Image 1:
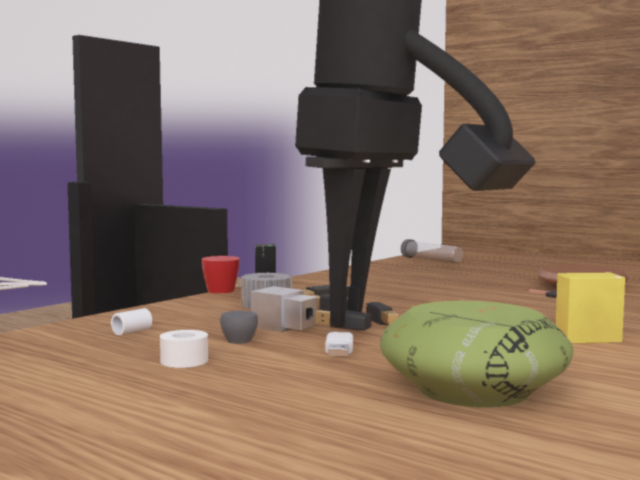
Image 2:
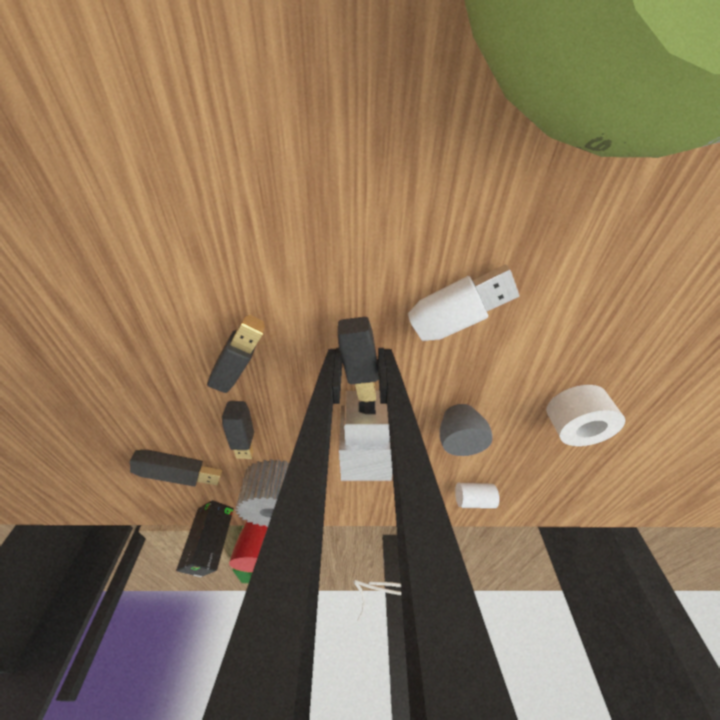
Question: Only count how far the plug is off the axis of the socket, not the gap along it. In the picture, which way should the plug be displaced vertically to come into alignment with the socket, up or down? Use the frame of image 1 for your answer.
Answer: Up
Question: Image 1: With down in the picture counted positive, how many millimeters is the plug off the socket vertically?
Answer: 1.1 mm
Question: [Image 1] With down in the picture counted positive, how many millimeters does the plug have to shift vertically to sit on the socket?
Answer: -1.1 mm
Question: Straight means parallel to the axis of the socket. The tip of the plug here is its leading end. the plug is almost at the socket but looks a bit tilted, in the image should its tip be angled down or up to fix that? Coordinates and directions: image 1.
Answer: its tip should be angled up.
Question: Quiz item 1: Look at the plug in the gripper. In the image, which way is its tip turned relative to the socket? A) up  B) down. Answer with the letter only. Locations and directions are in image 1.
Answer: B
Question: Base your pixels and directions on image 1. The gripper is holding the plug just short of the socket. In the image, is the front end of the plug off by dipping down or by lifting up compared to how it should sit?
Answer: down
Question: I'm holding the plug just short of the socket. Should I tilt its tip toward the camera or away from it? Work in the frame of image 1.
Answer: Away from the camera.
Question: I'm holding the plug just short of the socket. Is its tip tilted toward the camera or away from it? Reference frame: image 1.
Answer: Toward the camera.
